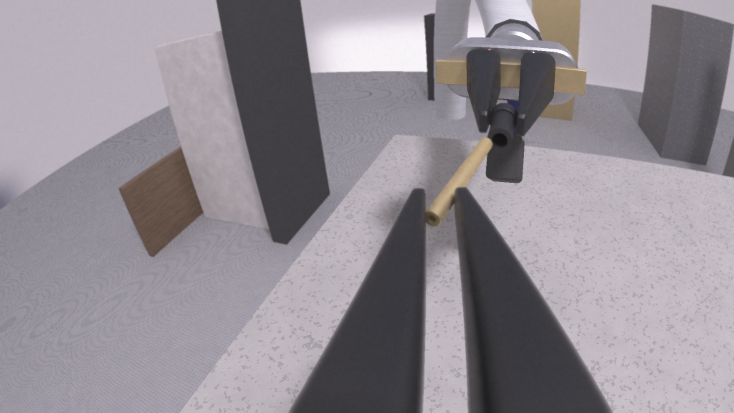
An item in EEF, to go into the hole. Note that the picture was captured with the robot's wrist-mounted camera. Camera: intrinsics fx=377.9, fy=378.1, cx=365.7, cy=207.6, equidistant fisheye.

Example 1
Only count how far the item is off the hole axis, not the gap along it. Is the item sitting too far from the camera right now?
No

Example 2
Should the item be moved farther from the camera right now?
Yes

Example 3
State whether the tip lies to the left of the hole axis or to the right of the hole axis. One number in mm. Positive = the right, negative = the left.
-6.0

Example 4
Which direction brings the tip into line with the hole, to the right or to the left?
Right

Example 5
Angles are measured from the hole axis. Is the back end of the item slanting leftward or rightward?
It slants leftward.

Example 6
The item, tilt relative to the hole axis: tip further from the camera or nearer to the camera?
Nearer

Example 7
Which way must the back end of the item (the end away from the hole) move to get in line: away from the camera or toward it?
Toward it
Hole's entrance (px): [499, 140]
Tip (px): [485, 143]
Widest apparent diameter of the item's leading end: 14 px
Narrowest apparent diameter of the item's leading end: 12 px
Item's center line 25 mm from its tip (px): [469, 167]
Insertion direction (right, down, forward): [0.38, -0.54, 0.75]
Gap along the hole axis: 10.7 mm
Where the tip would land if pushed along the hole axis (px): [488, 135]
